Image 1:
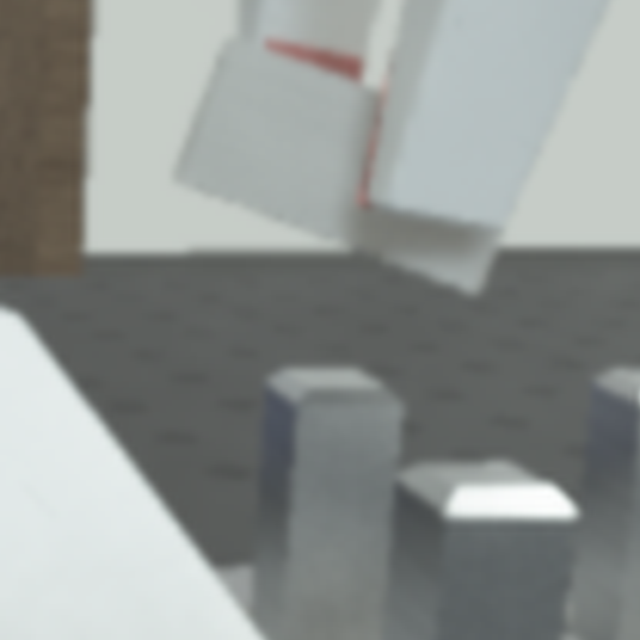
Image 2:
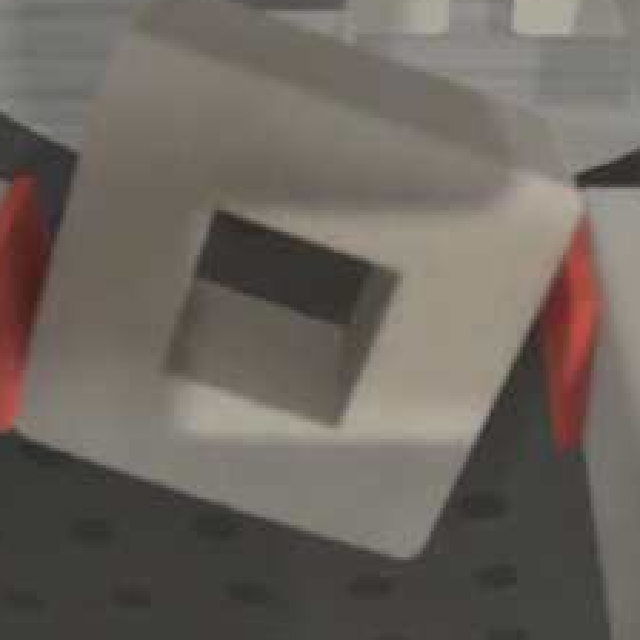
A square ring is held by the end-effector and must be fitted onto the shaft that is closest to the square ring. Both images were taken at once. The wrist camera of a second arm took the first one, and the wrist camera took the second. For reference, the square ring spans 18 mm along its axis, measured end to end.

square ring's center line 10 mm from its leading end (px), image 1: (350, 161)

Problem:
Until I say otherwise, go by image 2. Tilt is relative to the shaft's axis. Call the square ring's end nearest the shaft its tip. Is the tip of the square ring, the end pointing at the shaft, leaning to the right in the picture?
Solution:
Yes

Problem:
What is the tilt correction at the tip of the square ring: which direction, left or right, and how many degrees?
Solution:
Left, 2.6°

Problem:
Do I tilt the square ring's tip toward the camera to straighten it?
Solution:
Yes.
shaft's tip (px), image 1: (333, 378)
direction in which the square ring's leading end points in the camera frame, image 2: [-0.02, -0.37, 0.93]
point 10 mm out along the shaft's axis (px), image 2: (270, 136)
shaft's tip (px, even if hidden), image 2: (279, 78)
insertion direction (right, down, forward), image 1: [-0.03, 0.98, 0.18]
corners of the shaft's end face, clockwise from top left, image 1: (284, 370), (356, 370), (383, 386), (308, 386)

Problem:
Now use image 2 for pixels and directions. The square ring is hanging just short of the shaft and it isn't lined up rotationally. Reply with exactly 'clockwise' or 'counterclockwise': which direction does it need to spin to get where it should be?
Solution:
counterclockwise

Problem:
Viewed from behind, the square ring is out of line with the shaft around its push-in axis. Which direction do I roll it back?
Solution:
Counterclockwise

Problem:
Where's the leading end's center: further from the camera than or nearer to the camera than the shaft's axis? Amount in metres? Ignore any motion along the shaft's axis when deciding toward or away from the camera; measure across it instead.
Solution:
0.0036 m further

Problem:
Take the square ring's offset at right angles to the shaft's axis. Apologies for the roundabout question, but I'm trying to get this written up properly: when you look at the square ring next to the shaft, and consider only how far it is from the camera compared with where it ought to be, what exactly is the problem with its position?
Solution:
It's too far from the camera
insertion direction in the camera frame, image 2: [-0.01, -0.65, 0.76]
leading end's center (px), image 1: (321, 234)

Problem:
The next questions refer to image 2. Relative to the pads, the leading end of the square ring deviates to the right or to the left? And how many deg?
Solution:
0.4° left
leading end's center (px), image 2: (296, 233)
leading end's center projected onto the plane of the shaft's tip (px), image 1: (311, 383)
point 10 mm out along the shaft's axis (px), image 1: (338, 304)

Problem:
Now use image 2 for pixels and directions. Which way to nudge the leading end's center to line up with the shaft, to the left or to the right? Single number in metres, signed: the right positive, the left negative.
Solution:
-0.0037

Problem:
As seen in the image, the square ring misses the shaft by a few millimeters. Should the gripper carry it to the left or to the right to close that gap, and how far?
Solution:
To the left, 3.7 mm
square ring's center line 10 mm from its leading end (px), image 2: (287, 279)
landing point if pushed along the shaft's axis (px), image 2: (309, 109)

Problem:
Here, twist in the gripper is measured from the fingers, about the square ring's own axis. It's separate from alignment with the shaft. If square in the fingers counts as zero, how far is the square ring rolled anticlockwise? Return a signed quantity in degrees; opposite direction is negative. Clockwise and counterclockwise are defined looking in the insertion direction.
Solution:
-20.0
